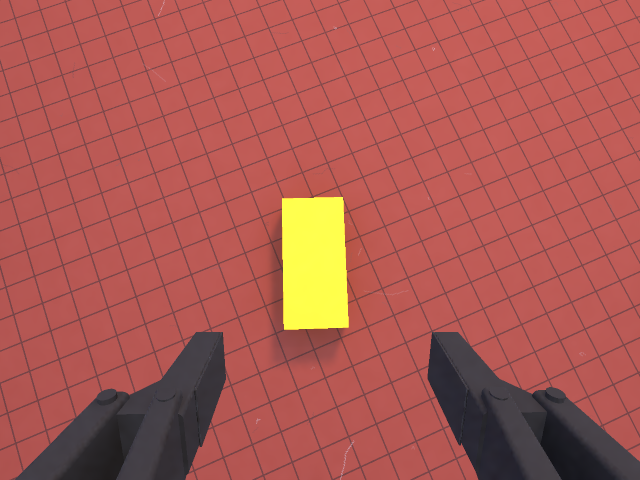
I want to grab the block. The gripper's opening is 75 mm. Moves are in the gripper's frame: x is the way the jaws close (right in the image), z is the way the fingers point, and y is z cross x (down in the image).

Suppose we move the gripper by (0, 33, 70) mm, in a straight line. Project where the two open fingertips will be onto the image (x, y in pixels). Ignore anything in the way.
(255, 336) and (387, 336)

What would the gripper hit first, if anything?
Nothing
